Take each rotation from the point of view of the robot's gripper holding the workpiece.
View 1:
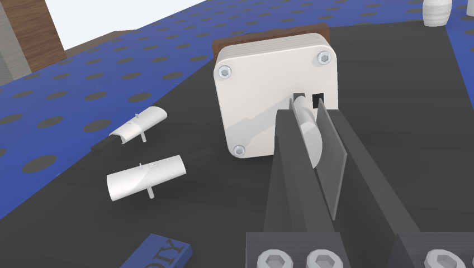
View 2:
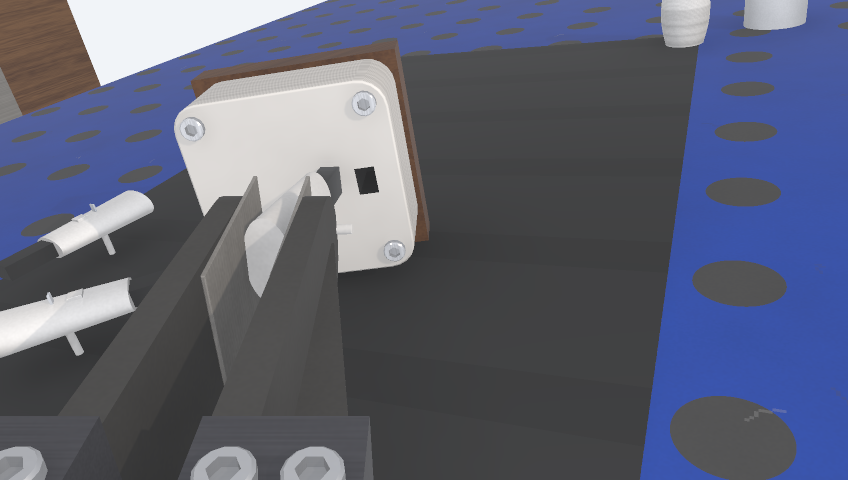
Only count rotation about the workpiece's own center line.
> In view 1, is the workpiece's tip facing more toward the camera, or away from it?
away
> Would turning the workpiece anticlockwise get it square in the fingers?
no
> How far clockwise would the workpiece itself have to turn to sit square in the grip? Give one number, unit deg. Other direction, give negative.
4
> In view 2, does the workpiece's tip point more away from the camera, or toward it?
away
